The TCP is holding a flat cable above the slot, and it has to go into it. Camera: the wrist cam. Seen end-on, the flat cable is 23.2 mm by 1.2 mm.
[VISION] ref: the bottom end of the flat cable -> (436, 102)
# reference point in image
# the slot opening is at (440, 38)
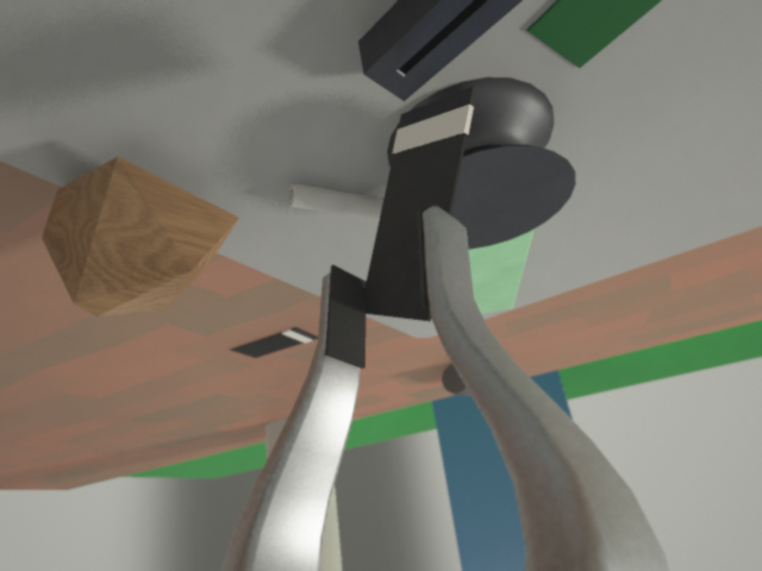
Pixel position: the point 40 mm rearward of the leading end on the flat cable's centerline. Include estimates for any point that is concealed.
(400, 277)
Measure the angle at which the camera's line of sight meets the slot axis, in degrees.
41°
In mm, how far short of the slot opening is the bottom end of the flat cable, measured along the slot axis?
15 mm
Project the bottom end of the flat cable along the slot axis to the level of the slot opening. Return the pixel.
(424, 54)
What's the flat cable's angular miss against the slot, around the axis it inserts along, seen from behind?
6 degrees counterclockwise
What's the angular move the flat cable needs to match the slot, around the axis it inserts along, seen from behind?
6 degrees clockwise
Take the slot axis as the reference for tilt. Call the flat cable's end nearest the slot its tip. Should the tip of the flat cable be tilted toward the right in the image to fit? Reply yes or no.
no
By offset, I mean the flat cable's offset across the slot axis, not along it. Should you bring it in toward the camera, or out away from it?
In toward the camera
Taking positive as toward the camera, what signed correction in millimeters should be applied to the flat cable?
+3 mm
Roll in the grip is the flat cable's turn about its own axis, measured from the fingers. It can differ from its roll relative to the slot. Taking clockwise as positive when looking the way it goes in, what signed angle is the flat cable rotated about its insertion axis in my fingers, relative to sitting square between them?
-5°
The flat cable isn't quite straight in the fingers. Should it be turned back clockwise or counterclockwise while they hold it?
It should be turned back clockwise, 5 degrees.
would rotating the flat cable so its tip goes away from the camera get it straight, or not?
yes
